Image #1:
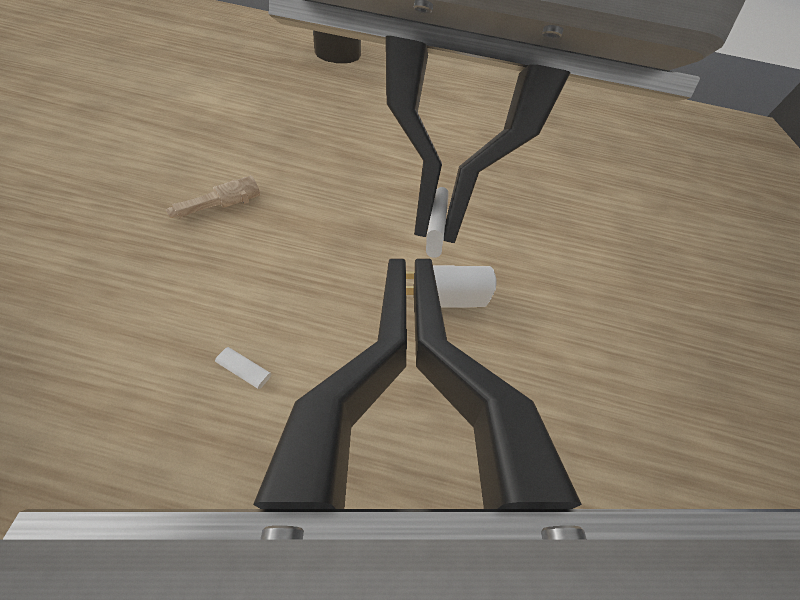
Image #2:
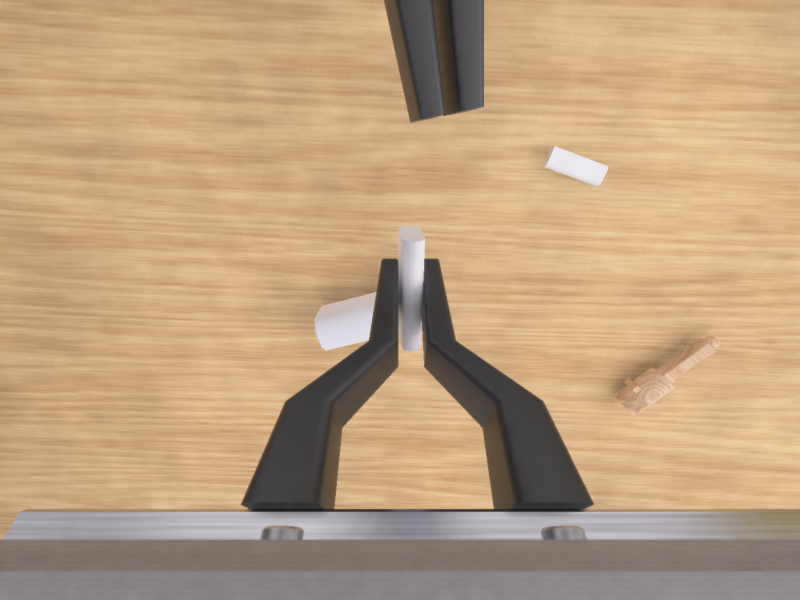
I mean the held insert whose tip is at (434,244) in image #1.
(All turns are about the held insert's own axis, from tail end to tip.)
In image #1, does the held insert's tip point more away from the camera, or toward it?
toward

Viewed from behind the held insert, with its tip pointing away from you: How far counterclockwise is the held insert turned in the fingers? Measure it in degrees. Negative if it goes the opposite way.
-9

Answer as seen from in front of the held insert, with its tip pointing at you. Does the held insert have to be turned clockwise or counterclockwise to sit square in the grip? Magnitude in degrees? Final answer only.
9° clockwise
